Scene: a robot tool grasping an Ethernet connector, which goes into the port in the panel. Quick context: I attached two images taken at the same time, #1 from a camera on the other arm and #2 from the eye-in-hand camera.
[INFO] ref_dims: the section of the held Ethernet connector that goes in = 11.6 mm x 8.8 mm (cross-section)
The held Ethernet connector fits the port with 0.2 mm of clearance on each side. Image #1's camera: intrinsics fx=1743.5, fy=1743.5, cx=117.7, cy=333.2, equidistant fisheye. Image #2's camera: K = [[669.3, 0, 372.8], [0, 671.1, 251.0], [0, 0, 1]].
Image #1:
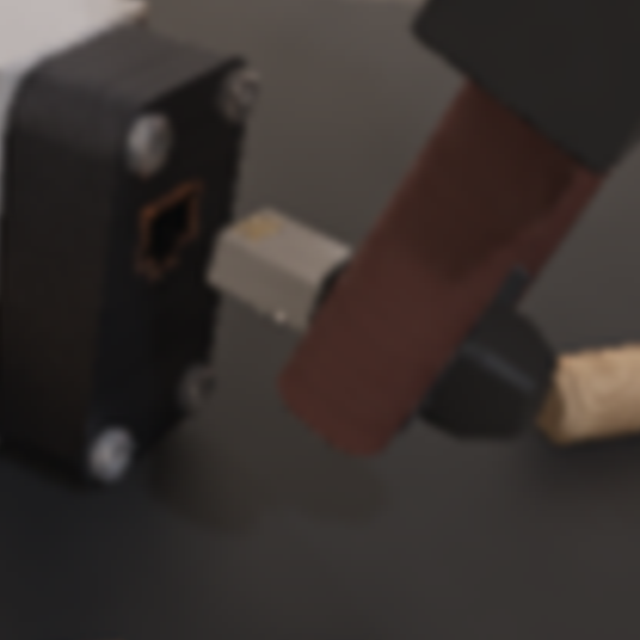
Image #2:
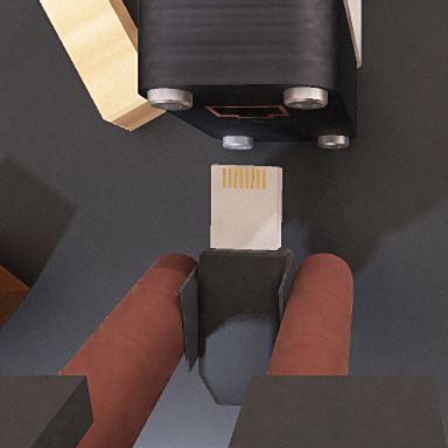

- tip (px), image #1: (237, 243)
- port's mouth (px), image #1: (169, 224)
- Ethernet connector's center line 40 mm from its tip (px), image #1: (514, 388)
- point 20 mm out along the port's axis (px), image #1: (305, 277)
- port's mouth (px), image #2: (248, 111)
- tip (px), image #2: (247, 165)
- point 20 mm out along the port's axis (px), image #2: (249, 221)
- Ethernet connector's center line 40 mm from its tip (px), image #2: (245, 382)
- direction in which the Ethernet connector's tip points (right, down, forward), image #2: [0.03, -0.99, -0.10]
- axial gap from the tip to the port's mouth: 10.0 mm
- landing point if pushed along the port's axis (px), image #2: (247, 110)
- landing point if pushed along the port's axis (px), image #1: (170, 217)
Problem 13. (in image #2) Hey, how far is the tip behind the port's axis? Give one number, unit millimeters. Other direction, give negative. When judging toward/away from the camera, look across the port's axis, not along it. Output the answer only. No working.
-1.0
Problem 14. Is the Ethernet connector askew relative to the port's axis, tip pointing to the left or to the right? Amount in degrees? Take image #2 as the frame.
right, 0.9°
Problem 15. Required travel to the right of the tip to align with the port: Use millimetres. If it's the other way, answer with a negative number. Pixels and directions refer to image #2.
0.2
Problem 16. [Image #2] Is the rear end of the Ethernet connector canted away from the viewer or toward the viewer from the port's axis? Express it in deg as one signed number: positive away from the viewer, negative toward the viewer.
5.7
